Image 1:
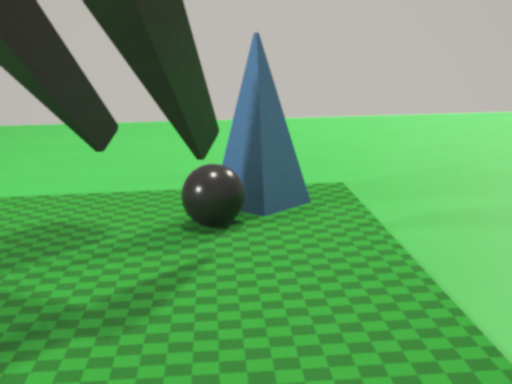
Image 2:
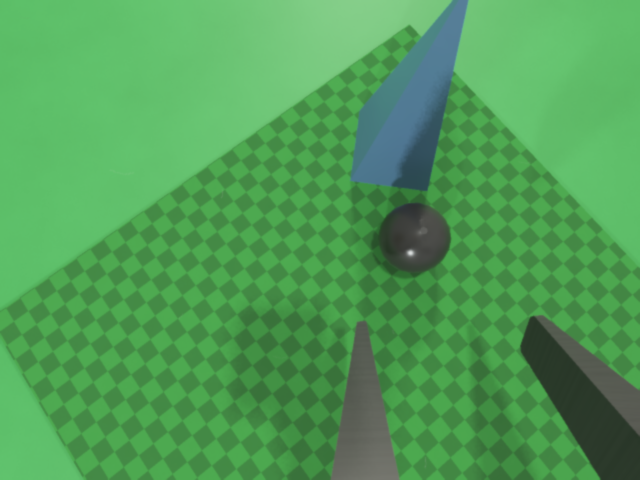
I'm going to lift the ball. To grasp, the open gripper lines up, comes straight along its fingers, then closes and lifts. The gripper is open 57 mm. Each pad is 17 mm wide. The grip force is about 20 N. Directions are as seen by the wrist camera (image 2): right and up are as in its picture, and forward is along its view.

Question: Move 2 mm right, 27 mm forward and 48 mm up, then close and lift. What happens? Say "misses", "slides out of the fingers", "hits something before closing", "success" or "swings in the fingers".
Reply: slides out of the fingers
